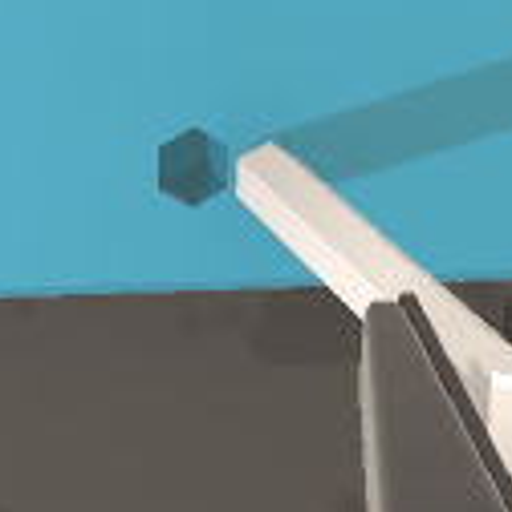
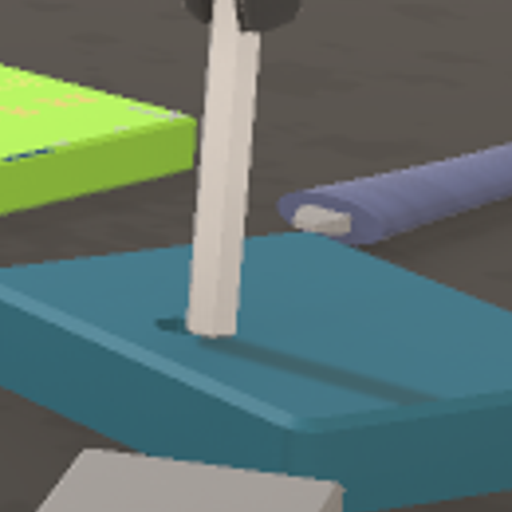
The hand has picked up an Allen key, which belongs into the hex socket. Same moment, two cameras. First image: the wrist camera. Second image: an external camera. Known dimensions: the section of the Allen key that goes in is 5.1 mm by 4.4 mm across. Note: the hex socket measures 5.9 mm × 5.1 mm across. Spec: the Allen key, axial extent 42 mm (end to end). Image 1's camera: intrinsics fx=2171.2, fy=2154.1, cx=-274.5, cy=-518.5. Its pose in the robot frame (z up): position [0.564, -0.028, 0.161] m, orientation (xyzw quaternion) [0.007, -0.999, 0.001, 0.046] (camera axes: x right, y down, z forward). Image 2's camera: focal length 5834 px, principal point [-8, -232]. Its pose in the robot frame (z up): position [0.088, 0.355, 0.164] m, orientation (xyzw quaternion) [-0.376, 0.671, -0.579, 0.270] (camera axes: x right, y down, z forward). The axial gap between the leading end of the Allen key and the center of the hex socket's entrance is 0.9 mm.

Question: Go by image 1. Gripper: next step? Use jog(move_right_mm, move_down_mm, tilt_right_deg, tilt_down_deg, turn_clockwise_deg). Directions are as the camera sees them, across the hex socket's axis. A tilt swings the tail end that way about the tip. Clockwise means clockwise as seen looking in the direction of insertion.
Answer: jog(-5.1, -0.5, 0, 0, -4)
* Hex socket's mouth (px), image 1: [193, 167]
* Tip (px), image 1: [266, 176]
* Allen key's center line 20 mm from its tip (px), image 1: [375, 278]
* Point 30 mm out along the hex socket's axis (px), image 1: [352, 330]
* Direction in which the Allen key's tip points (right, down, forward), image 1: [-0.09, 0.00, 1.00]
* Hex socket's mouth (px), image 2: [181, 325]
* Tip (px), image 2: [210, 331]
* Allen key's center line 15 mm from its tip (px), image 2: [223, 179]
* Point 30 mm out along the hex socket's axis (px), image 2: [206, 22]
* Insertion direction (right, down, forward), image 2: [-0.07, 0.98, 0.18]
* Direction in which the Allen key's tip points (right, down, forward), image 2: [-0.07, 0.98, 0.18]
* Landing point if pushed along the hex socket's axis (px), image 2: [209, 340]
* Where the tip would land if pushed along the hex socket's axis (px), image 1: [262, 172]

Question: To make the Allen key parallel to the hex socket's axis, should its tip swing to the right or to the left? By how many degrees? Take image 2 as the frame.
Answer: 0°

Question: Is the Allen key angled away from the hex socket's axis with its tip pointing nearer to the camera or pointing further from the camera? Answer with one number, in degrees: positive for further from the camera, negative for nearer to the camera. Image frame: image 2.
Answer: 0
